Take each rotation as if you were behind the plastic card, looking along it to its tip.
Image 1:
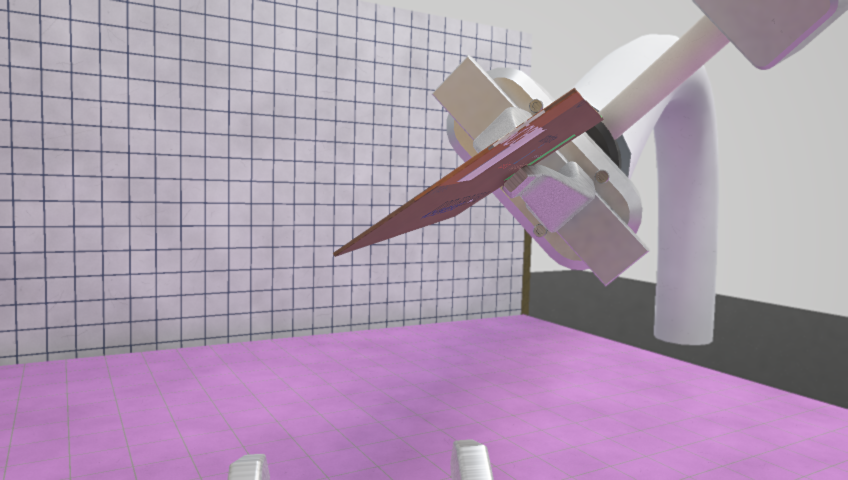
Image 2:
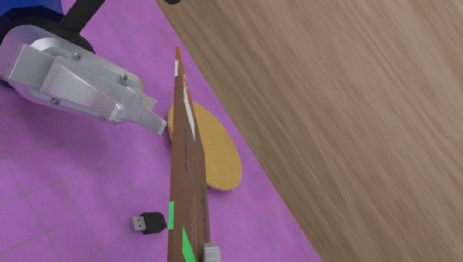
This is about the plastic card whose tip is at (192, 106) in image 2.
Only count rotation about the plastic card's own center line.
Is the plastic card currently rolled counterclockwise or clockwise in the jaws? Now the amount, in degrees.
Counterclockwise, 10°

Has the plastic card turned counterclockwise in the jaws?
Yes
